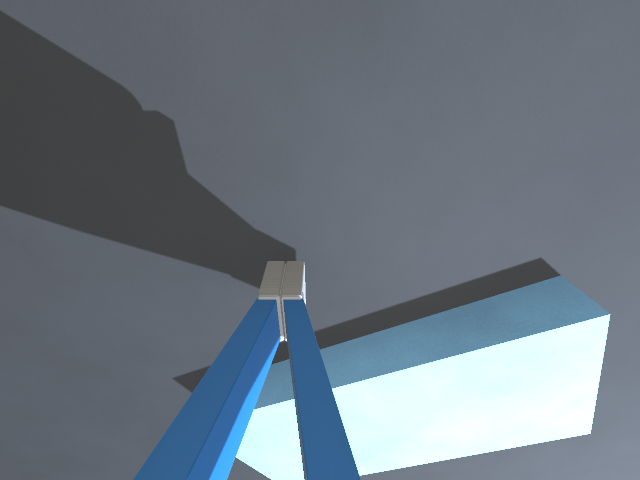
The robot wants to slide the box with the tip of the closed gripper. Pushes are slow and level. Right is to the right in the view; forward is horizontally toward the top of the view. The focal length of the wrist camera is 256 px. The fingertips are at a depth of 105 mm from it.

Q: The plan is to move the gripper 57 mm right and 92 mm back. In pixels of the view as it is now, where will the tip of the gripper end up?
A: (393, 400)

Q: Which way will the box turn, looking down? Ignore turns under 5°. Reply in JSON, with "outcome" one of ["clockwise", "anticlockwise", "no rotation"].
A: {"outcome": "no rotation"}
